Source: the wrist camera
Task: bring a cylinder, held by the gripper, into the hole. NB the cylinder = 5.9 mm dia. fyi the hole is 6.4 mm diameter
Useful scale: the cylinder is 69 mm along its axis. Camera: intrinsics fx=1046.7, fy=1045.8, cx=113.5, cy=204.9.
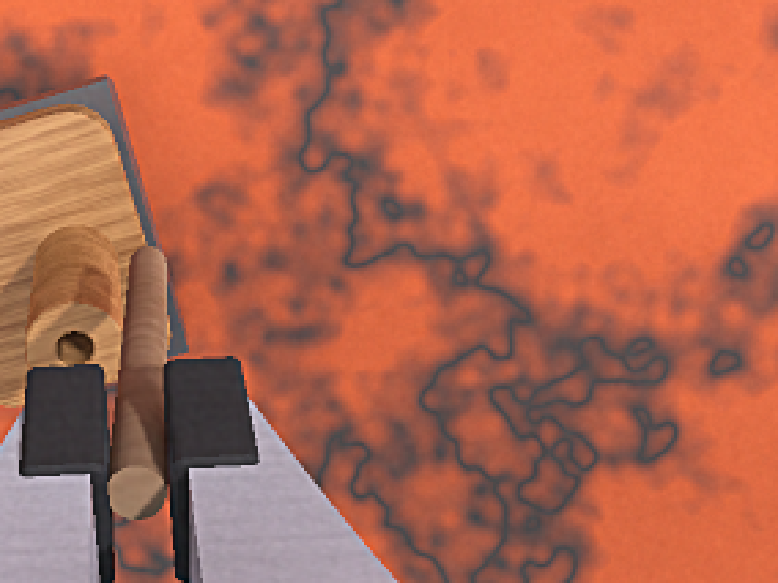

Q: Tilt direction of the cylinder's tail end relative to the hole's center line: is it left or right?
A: left

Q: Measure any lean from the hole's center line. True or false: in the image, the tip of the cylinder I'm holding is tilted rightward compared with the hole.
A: True

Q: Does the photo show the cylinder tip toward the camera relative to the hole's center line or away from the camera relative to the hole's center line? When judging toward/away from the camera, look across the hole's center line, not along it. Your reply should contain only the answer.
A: toward

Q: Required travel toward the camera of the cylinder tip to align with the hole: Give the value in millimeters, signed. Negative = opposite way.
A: -16.0

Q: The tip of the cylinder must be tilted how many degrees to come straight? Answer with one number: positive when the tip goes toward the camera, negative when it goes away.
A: +3°

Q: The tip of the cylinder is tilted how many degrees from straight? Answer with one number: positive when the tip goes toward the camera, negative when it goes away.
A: -3°

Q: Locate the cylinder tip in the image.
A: (147, 263)

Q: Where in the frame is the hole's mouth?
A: (74, 349)

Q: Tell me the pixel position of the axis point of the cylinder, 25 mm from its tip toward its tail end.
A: (144, 322)

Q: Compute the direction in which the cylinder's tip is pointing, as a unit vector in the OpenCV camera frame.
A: [0.05, -0.27, 0.96]

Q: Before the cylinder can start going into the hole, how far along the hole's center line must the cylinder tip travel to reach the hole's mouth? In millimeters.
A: 2.8 mm

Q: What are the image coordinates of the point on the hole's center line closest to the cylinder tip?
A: (74, 357)

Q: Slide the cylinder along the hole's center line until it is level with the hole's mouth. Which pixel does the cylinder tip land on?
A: (146, 257)
